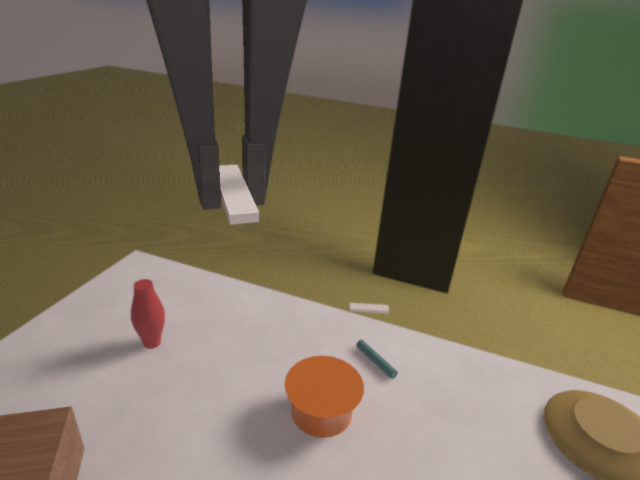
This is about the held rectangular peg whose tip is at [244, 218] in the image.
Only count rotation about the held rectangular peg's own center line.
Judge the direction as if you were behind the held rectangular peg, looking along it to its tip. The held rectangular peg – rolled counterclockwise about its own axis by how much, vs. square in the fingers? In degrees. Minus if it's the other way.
0
